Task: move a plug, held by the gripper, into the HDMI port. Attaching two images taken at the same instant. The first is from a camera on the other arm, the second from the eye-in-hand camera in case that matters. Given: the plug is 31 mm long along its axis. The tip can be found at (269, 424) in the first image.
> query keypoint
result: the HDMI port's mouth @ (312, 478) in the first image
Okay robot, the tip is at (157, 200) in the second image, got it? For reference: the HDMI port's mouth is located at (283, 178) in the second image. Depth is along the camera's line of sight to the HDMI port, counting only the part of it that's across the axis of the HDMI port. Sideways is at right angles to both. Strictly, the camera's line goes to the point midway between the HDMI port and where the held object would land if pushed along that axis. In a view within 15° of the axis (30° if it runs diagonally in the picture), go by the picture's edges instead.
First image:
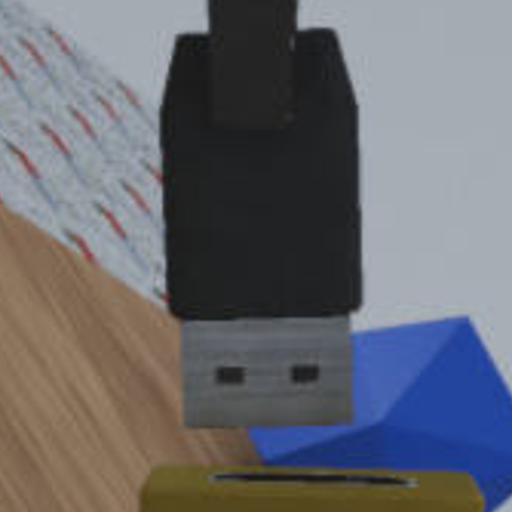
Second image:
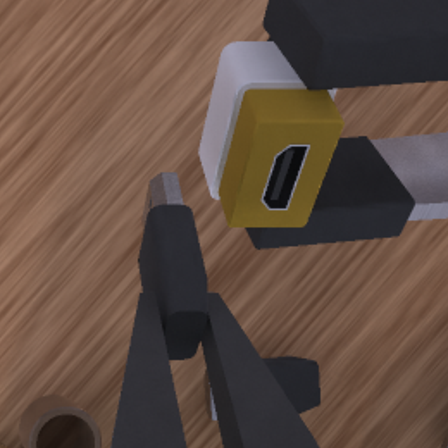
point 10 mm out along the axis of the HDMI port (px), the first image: (315, 341)
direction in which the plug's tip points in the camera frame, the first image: [0.03, 0.98, 0.21]
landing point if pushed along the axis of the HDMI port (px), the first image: (269, 445)
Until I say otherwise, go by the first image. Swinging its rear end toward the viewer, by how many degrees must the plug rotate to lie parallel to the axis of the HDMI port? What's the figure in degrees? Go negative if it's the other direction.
0.2
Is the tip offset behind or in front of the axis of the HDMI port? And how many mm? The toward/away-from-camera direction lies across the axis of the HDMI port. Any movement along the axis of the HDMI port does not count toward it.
behind, 22.5 mm
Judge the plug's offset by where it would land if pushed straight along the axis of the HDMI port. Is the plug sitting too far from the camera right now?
Yes
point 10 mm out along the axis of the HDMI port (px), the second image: (297, 214)
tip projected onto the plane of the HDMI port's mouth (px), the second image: (156, 194)
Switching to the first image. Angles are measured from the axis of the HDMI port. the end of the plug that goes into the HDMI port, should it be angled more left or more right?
left
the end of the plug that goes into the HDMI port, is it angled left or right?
right
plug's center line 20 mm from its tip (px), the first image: (261, 177)
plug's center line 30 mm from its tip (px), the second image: (181, 330)
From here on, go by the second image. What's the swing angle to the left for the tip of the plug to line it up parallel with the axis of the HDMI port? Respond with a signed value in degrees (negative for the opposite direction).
1.5
